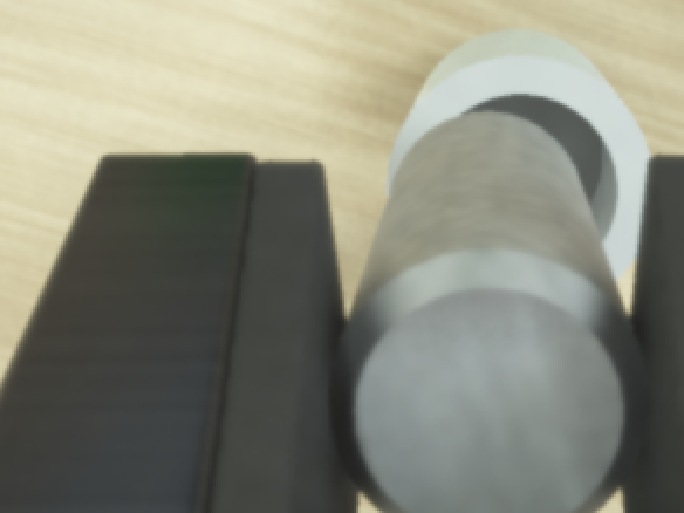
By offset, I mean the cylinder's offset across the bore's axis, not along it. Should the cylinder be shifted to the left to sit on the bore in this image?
No

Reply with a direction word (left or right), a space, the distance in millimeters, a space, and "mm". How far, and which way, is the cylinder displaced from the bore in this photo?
left 2 mm

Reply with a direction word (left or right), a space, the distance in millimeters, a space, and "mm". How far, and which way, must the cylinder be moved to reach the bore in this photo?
right 2 mm
